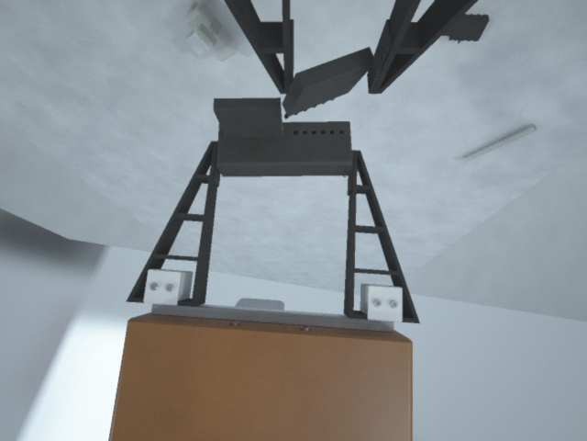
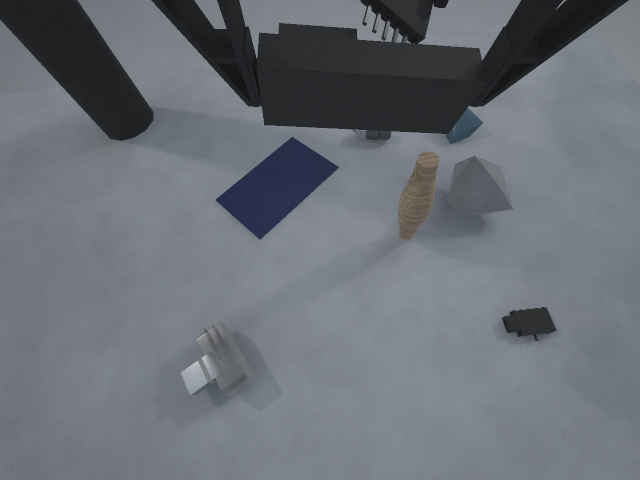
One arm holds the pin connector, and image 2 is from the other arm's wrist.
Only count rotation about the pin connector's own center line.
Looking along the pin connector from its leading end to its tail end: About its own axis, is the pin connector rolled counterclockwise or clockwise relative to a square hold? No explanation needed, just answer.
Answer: clockwise
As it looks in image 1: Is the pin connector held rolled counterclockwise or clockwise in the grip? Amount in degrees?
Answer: 25.6° counterclockwise
